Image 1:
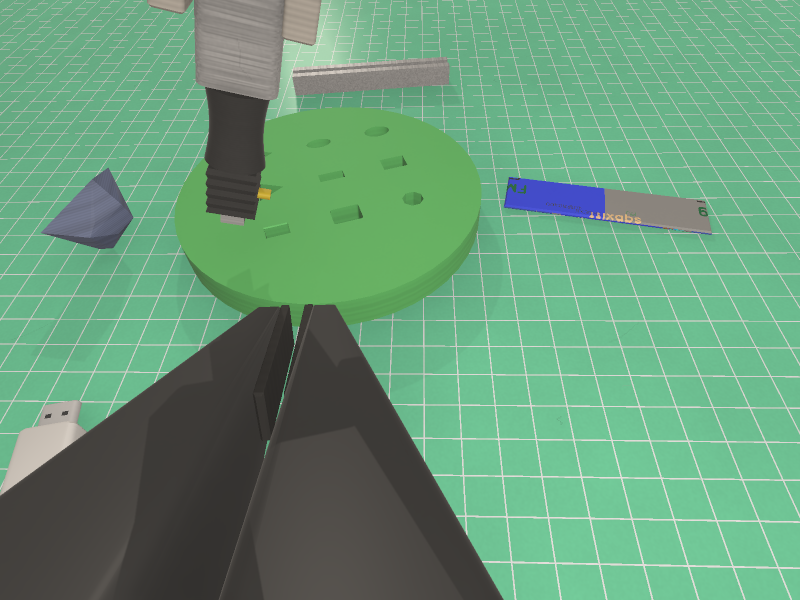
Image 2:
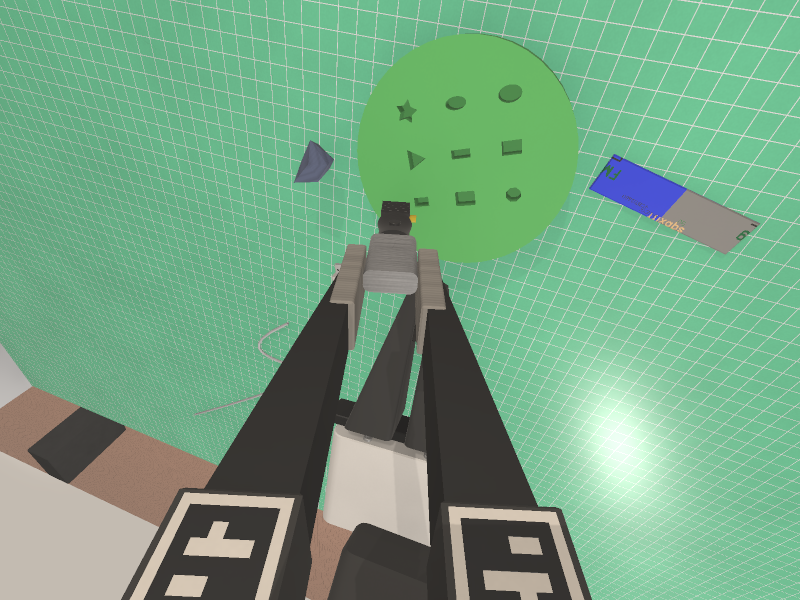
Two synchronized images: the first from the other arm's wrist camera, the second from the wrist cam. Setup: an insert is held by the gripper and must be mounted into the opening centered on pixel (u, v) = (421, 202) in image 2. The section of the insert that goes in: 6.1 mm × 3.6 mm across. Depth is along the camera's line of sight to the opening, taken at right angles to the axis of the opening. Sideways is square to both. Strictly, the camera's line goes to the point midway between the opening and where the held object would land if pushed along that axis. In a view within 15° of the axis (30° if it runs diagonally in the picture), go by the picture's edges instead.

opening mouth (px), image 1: (276, 230)
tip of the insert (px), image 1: (233, 220)
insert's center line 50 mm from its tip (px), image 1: (240, 31)
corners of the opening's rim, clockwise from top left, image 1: (263, 228), (286, 223), (289, 232), (265, 237)
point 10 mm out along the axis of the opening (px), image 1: (268, 203)
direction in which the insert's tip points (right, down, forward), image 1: [-0.26, 0.68, 0.69]
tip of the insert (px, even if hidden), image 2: (395, 209)
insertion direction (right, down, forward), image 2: [0.31, -0.55, 0.77]
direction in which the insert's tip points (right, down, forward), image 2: [0.02, -0.54, 0.84]
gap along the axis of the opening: 7.1 mm
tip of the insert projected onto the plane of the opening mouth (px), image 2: (400, 203)
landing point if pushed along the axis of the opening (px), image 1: (240, 239)
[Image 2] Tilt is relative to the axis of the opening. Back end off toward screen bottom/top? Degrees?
Toward screen top, 3°
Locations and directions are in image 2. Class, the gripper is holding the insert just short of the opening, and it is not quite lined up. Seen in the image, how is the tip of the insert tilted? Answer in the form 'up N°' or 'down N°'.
down 3°
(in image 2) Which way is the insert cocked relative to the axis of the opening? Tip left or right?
left
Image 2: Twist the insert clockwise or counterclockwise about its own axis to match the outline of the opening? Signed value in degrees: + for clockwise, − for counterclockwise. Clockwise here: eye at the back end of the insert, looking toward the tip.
-14
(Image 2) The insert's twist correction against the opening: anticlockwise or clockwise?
The twist correction is anticlockwise.
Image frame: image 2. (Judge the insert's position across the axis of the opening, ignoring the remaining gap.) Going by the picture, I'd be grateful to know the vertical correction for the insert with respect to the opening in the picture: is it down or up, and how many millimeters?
Up, 2.1 mm
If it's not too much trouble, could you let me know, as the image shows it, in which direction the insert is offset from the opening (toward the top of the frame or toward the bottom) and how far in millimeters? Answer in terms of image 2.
Toward the bottom of the frame, 2.1 mm
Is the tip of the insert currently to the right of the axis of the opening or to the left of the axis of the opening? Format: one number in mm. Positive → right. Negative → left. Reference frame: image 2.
-10.2
